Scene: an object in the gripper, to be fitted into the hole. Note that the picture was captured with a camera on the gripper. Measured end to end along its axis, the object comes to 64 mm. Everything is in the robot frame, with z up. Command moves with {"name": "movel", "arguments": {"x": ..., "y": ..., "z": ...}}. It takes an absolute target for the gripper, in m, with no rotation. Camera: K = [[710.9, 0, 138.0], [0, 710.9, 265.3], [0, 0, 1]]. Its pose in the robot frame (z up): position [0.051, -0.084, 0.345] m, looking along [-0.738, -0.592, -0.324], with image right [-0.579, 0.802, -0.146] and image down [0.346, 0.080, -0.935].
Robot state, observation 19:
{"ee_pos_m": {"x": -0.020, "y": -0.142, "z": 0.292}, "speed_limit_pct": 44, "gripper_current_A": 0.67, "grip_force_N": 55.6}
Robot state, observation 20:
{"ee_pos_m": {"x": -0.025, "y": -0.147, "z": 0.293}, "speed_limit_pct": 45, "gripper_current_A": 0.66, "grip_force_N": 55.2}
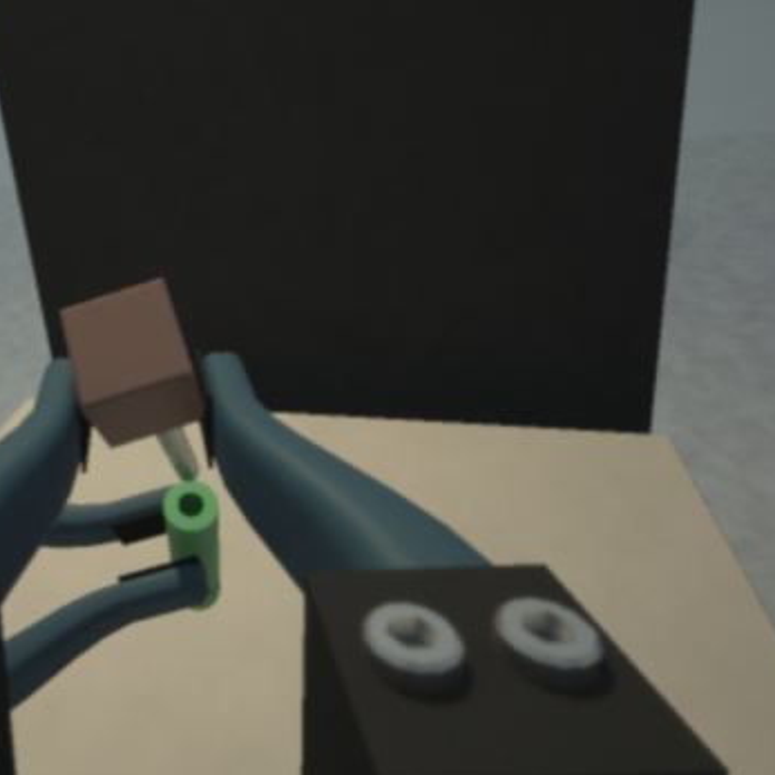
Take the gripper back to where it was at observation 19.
{"name": "movel", "arguments": {"x": -0.020, "y": -0.142, "z": 0.292}}

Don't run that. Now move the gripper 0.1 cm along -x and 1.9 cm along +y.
{"name": "movel", "arguments": {"x": -0.026, "y": -0.128, "z": 0.293}}

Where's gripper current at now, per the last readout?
0.66 A
